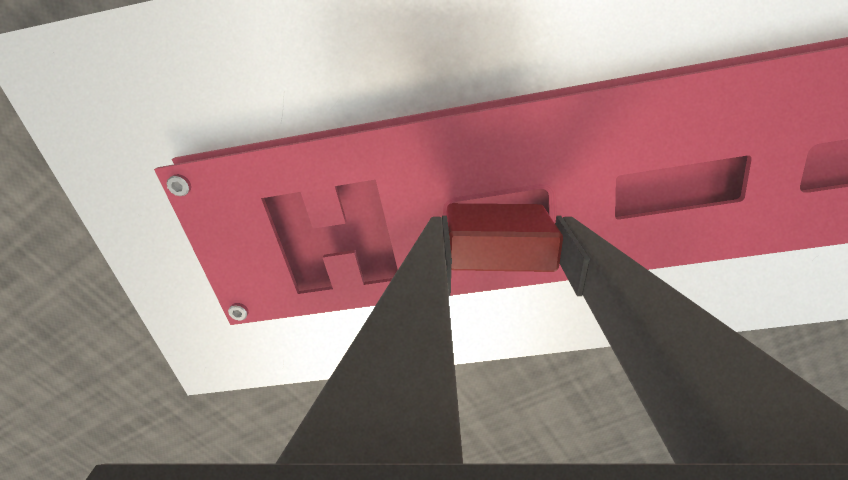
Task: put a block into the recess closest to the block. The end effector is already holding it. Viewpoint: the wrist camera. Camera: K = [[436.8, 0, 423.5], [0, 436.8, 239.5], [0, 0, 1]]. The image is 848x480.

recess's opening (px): (500, 215)
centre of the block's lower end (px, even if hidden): (494, 220)
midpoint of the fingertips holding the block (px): (500, 231)
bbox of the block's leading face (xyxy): [449, 205, 540, 234]
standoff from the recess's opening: 4 mm
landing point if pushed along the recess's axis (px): (492, 214)
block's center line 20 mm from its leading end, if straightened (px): (503, 255)
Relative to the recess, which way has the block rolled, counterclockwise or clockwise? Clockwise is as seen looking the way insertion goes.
clockwise
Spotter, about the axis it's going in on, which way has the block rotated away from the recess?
Clockwise
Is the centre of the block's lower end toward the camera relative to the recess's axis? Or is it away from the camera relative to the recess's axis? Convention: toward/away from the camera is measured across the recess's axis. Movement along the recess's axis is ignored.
toward
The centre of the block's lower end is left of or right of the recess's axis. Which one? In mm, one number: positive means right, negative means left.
-2
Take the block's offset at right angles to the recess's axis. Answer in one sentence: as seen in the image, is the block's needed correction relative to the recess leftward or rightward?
Its needed correction is rightward.
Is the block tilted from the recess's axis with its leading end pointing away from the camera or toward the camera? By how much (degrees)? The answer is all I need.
away, 5°
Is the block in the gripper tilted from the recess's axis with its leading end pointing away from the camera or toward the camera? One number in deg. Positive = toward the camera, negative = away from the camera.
-5
